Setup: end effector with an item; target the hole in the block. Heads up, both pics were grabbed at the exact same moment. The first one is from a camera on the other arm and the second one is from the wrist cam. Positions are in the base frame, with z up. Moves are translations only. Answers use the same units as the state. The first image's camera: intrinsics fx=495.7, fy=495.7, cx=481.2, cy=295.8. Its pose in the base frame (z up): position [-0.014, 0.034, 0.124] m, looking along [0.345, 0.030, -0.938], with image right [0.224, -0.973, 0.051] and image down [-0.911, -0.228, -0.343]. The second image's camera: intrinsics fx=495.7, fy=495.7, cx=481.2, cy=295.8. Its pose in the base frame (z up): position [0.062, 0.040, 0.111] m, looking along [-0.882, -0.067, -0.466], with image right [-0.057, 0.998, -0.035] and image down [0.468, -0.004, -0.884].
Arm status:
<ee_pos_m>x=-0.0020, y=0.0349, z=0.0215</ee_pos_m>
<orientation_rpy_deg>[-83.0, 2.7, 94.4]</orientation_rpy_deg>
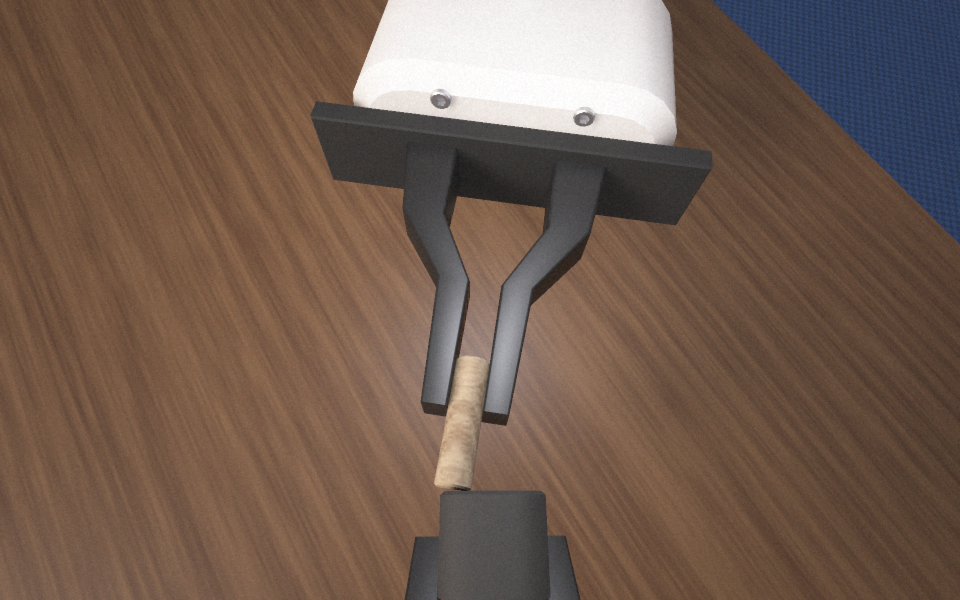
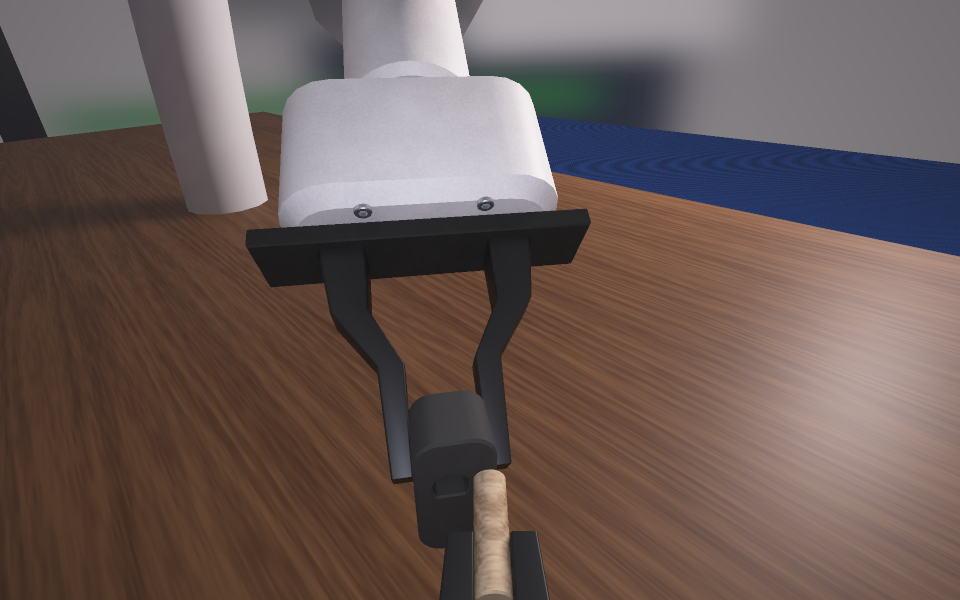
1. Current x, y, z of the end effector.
x=-0.0020, y=0.0349, z=0.0215
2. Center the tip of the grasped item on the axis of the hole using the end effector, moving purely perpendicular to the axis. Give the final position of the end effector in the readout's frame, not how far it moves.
x=-0.0002, y=0.0265, z=0.0194
